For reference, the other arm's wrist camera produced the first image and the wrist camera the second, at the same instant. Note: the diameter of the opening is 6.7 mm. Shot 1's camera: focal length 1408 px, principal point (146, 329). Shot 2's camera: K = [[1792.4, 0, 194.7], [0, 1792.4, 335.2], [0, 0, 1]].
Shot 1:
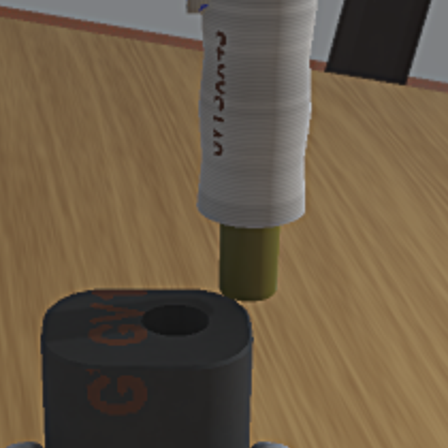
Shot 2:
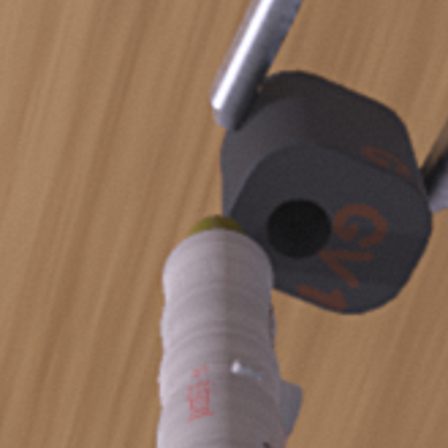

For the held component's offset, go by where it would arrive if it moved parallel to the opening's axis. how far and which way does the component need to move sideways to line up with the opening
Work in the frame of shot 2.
8 mm right
